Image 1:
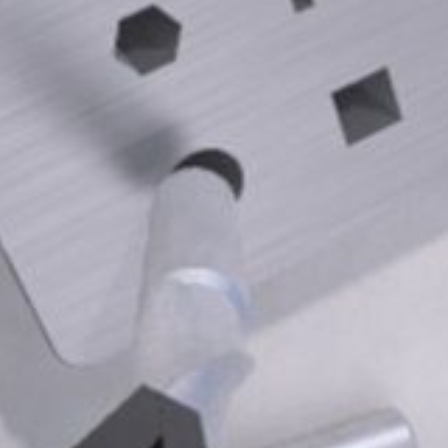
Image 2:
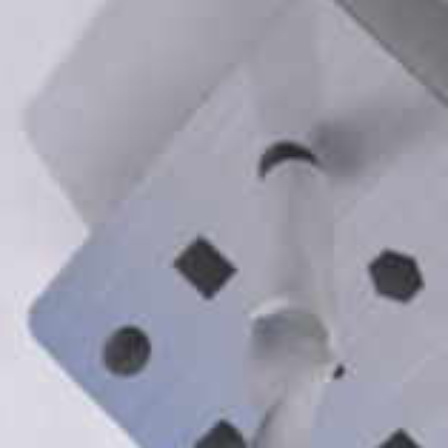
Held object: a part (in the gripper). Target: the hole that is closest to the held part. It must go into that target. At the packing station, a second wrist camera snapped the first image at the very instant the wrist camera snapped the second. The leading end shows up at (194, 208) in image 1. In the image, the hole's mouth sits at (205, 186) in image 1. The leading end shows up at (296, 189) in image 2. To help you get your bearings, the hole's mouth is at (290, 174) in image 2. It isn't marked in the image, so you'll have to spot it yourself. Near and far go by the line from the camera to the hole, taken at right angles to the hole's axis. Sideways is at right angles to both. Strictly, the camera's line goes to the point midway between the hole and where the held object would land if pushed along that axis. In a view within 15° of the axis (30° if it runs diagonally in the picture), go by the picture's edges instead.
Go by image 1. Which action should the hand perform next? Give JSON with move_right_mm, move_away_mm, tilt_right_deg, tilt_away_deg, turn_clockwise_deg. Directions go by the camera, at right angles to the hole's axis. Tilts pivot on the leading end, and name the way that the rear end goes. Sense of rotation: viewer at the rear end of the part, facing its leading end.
{"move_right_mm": 3.0, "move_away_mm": 3.3, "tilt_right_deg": 9, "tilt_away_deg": 20, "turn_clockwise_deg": 0}

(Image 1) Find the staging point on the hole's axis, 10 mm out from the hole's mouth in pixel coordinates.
(230, 217)

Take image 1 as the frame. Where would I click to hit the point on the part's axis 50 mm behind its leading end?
(193, 354)

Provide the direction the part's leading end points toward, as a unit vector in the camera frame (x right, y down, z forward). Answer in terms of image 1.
[0.00, -0.17, 0.99]

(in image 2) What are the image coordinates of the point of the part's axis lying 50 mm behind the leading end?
(291, 371)

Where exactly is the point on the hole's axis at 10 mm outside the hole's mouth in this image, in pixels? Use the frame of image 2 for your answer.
(265, 198)

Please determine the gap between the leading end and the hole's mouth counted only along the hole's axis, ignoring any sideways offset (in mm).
8 mm

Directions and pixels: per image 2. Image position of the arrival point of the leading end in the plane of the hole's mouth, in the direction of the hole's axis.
(314, 170)

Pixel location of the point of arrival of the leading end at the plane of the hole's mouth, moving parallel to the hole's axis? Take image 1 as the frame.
(175, 183)
